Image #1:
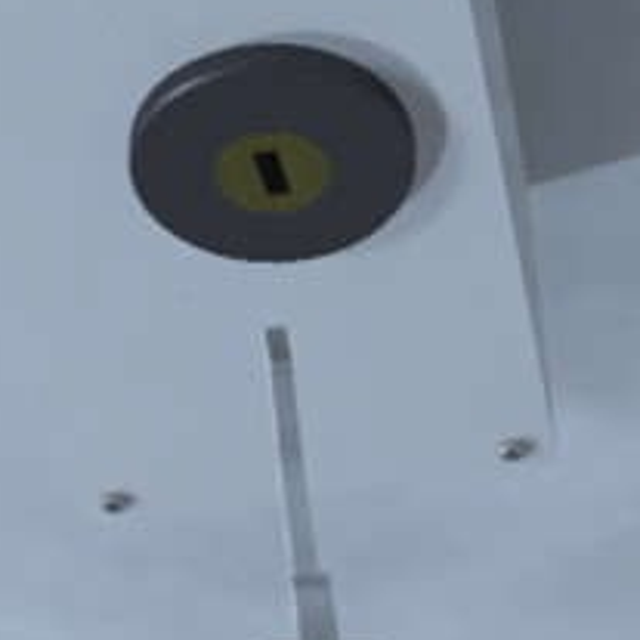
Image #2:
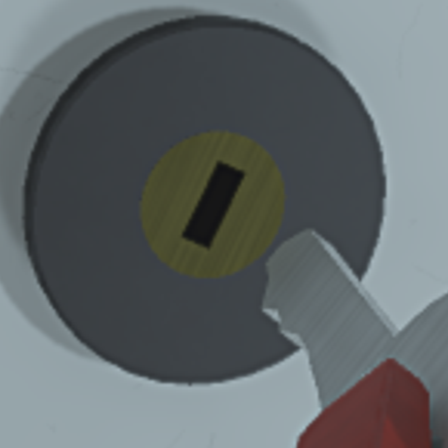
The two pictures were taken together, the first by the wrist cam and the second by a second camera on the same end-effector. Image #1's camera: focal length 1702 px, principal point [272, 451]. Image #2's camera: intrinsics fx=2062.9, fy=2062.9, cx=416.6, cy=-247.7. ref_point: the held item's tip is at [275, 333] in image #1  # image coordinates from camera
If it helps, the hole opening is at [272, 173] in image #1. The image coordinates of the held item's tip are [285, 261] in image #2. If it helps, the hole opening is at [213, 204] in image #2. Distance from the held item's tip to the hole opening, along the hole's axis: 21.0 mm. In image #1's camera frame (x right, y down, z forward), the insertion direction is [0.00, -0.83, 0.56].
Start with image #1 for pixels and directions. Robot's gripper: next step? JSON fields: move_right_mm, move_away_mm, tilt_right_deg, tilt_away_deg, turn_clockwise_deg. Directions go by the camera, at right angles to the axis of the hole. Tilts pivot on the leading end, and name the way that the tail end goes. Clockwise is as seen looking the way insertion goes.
{"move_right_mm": -0.4, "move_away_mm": -0.9, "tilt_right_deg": -5, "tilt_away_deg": 3, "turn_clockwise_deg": -14}
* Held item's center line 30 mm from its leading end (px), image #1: [304, 585]
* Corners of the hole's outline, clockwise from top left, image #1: [251, 152], [276, 148], [292, 192], [267, 196]
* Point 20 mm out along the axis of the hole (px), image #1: [271, 320]
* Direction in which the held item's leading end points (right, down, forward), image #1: [-0.09, -0.80, 0.59]
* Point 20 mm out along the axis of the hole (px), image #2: [277, 270]
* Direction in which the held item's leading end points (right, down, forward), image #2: [-0.24, -0.02, 0.97]
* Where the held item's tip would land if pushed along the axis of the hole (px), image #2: [217, 193]
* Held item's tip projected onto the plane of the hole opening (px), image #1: [275, 178]

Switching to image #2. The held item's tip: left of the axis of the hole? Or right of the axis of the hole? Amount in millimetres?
Right, 0.3 mm
